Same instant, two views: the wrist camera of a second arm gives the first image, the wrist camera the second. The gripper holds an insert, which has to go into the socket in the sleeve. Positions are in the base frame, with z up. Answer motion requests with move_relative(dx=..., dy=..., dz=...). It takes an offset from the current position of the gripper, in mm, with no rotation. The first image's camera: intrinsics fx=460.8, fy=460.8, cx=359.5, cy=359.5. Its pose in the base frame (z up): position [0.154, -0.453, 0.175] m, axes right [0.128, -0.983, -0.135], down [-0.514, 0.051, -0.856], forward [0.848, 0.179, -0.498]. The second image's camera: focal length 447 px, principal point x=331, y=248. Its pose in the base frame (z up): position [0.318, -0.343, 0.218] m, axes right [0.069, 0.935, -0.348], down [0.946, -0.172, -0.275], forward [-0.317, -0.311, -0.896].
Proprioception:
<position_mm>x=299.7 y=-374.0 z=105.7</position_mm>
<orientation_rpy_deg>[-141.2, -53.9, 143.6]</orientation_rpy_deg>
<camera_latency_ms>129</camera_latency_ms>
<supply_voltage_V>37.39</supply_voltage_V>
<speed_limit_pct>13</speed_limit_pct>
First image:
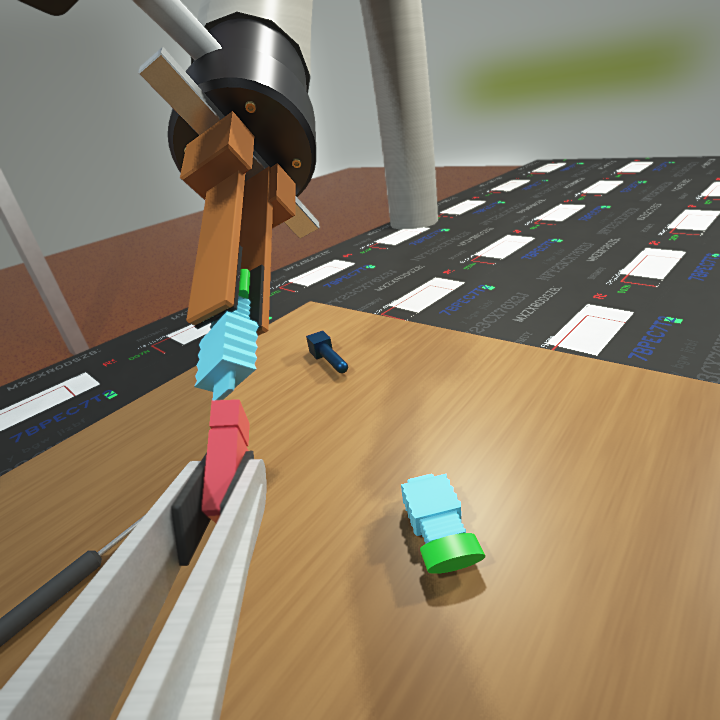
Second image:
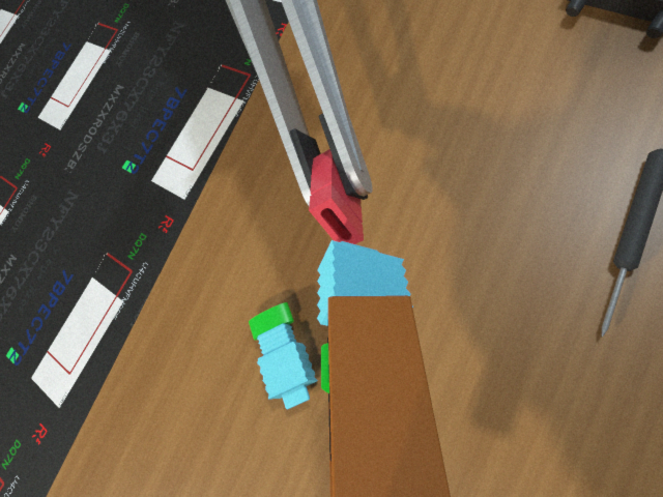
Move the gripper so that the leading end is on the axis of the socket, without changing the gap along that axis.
move_relative(dx=-1.6, dy=-5.5, dz=4.0)
